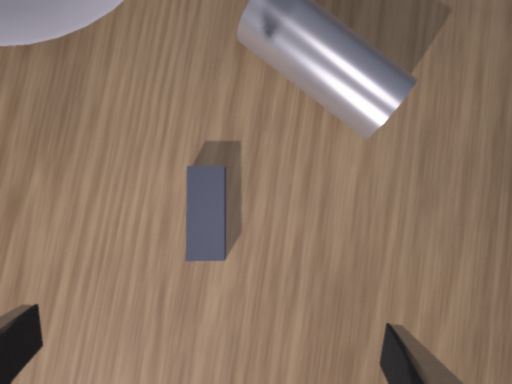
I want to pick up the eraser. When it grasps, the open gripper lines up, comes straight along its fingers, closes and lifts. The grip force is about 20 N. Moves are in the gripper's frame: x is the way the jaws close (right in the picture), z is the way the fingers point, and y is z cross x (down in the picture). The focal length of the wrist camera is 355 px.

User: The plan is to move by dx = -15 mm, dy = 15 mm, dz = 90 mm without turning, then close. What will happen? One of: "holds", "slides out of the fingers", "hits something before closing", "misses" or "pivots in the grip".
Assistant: misses
